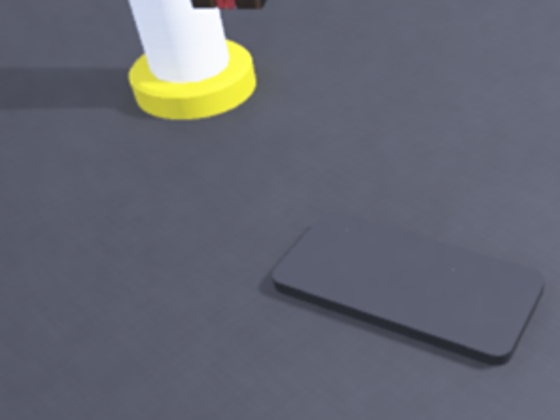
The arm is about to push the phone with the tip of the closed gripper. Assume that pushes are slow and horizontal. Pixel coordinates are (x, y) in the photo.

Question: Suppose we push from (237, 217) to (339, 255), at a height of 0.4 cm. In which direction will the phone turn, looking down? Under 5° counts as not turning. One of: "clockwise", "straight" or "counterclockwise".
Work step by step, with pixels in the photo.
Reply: In the photo, it goes mostly right.
The center of mass is at (407, 281).
The push's line passes through the center of mass.
Pushing right, through the center of mass, slides it with almost no turn.
Answer: straight
